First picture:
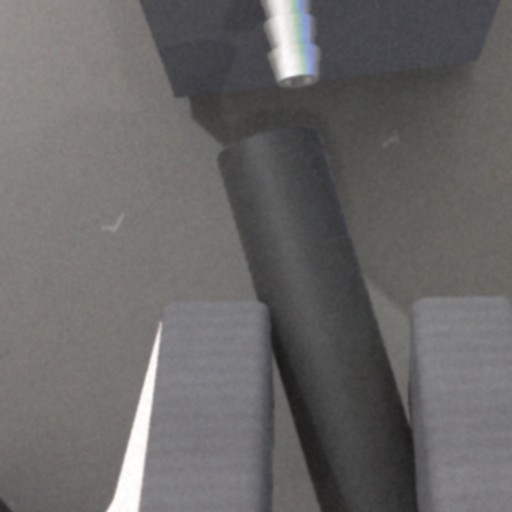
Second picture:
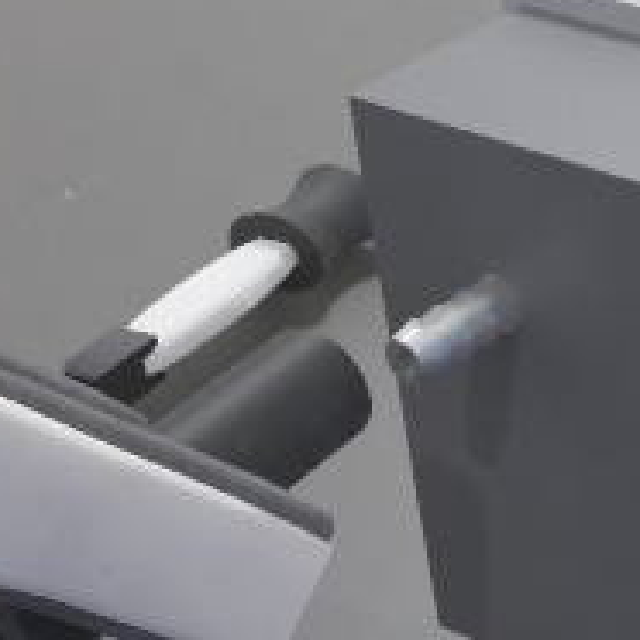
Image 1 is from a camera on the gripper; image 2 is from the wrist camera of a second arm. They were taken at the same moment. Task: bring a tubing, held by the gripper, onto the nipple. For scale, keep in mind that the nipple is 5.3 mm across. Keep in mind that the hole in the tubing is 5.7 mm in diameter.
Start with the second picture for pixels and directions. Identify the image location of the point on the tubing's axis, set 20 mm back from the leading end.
(170, 497)
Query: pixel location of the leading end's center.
(320, 383)
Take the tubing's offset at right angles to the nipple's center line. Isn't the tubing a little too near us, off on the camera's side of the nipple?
No
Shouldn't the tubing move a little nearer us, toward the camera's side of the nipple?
Yes
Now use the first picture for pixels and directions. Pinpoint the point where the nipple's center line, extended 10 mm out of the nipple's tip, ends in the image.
(312, 178)
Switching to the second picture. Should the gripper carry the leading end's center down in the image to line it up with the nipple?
Yes
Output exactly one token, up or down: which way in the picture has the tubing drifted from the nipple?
up
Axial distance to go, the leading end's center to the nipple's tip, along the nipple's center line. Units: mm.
6 mm
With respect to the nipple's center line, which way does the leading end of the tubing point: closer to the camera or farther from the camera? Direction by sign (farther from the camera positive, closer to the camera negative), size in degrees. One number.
+7.1
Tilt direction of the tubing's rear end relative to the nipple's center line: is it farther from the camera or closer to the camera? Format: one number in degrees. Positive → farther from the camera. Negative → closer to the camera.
-7.1
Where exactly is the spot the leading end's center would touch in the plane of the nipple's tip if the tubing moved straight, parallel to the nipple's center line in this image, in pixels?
(369, 353)
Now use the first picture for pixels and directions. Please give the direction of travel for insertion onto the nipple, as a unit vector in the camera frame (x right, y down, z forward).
[-0.15, -0.98, 0.12]
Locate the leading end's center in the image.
(267, 144)
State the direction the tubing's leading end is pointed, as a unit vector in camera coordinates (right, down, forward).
[-0.30, -0.95, 0.11]
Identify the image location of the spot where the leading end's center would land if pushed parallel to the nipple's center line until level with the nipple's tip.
(259, 87)
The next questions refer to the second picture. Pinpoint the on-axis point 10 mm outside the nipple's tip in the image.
(319, 412)
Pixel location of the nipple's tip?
(402, 361)
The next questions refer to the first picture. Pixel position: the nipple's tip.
(298, 81)
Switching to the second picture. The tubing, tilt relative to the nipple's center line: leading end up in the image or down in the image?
Up
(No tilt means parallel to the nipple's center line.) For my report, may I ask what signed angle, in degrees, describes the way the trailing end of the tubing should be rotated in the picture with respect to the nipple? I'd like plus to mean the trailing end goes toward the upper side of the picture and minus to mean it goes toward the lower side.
+4.6°
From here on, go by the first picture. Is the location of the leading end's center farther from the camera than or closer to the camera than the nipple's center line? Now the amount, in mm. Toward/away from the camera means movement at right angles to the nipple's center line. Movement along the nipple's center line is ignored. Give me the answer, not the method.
0 mm
